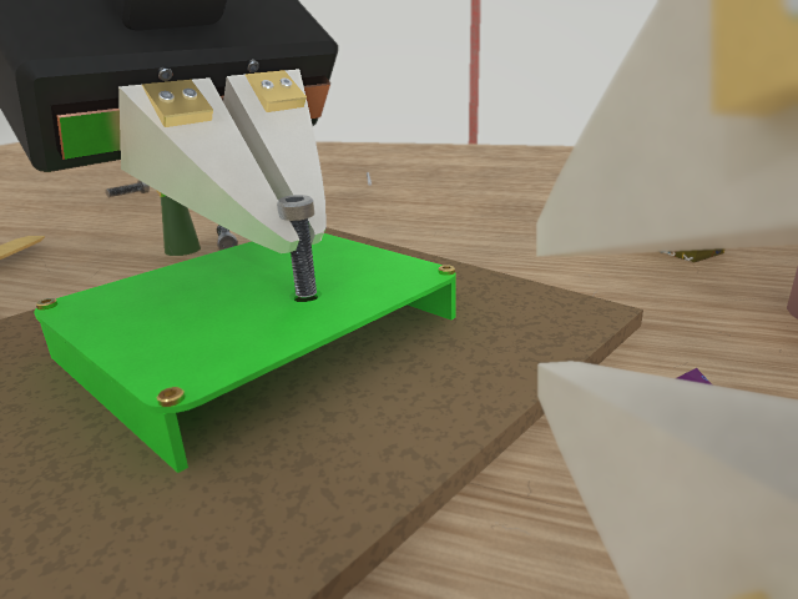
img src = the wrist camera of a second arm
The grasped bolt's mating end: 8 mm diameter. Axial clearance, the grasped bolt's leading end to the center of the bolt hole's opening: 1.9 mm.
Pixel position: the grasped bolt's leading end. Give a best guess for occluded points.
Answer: [306, 293]

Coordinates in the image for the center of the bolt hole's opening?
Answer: [305, 295]

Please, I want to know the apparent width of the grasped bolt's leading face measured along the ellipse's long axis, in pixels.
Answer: 21 px

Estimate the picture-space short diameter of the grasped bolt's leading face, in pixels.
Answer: 9 px

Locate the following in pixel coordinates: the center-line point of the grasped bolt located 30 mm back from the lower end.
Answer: [296, 215]

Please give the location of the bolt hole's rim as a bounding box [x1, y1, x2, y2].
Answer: [293, 290, 317, 300]

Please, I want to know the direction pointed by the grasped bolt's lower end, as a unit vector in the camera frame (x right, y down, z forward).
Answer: [0.03, 0.89, 0.45]

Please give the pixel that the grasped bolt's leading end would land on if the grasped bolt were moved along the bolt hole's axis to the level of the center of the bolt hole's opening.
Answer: [306, 298]

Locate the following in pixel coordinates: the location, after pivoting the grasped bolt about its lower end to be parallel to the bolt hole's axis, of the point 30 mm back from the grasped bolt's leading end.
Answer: [297, 213]

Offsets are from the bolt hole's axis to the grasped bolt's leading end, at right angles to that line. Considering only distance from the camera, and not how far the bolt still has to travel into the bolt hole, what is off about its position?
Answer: It is too close to the camera
